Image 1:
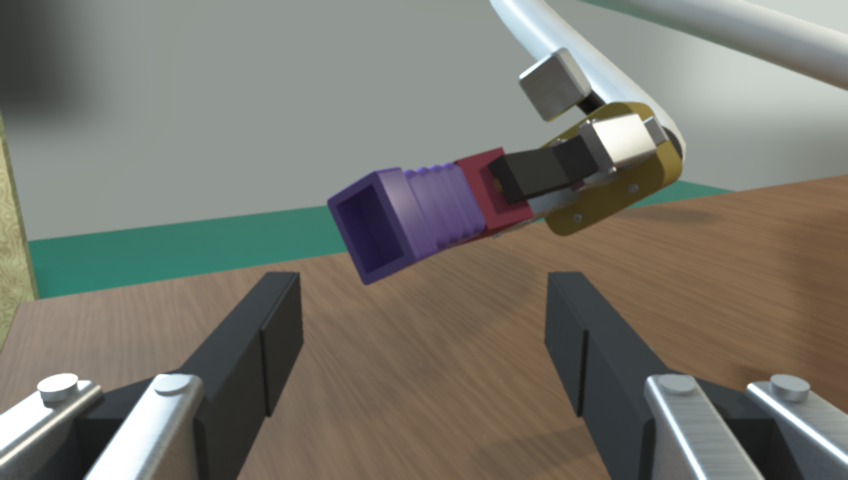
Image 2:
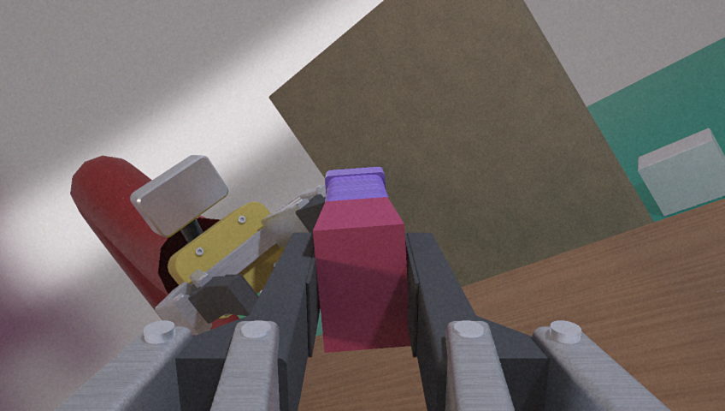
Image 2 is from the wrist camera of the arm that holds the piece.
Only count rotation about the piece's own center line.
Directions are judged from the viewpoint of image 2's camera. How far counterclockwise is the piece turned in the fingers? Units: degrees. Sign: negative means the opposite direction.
4

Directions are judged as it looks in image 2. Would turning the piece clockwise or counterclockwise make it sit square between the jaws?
clockwise
